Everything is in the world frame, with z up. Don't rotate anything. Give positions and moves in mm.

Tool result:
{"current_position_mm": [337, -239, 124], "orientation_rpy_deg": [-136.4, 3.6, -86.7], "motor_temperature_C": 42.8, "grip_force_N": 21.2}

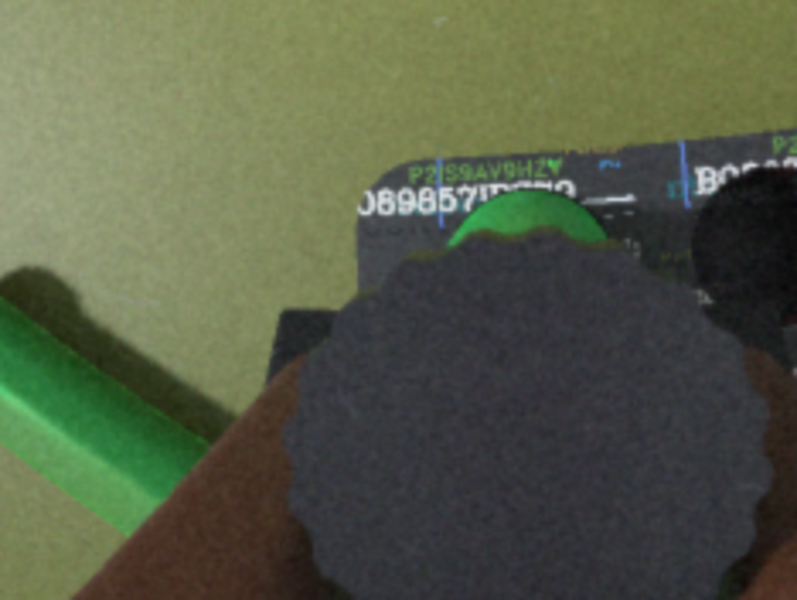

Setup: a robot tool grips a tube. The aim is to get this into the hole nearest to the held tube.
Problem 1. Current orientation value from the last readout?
[-136.4, 3.6, -86.7]
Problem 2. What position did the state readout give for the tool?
[337, -239, 124]
